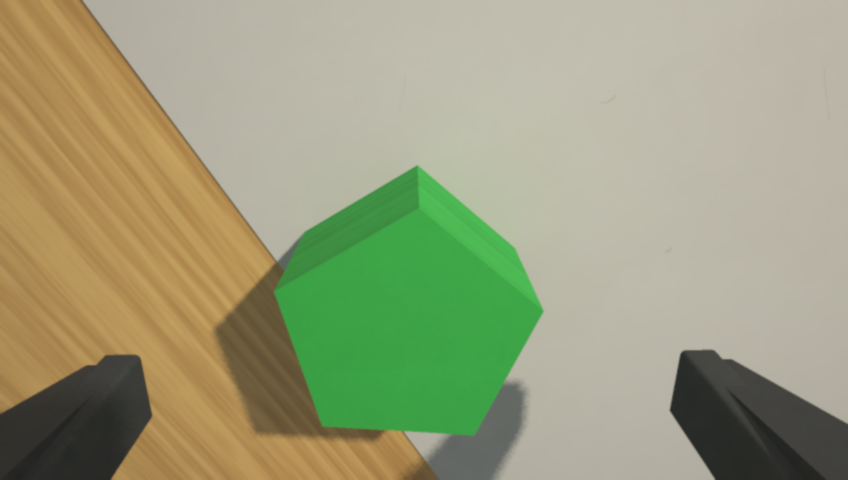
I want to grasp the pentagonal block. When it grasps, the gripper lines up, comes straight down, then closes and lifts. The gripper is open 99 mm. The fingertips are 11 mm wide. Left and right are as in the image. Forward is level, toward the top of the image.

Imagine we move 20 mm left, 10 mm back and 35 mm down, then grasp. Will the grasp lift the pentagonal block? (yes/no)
yes
